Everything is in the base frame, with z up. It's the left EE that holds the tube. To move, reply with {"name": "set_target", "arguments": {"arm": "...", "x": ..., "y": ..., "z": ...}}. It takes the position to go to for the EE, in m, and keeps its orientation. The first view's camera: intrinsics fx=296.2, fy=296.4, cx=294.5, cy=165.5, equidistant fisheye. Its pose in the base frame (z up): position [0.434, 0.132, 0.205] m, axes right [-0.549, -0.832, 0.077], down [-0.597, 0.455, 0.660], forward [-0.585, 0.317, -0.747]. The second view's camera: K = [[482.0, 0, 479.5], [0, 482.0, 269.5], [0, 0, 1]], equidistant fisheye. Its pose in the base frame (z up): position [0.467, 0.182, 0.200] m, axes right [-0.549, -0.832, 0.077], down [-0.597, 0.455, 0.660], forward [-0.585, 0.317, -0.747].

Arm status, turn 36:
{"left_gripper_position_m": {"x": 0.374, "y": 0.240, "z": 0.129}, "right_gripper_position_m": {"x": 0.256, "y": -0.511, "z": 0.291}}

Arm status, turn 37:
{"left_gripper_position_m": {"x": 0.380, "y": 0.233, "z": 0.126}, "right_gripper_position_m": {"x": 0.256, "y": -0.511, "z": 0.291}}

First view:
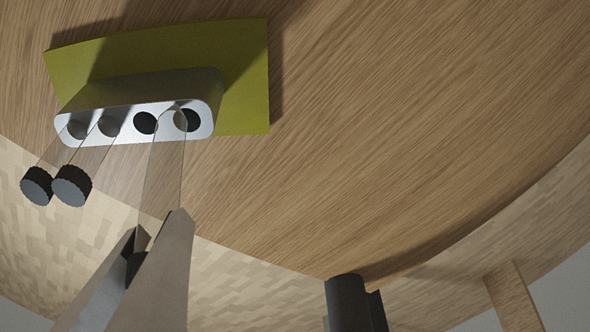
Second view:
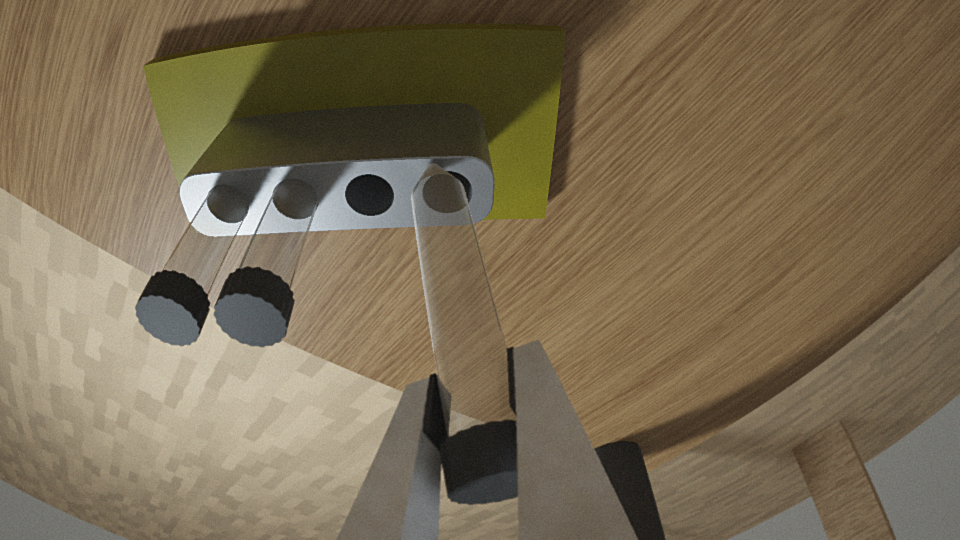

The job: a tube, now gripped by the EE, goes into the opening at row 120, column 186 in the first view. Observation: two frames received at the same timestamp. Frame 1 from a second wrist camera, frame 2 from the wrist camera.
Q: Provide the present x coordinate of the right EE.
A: 0.256

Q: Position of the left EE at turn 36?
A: {"x": 0.374, "y": 0.240, "z": 0.129}
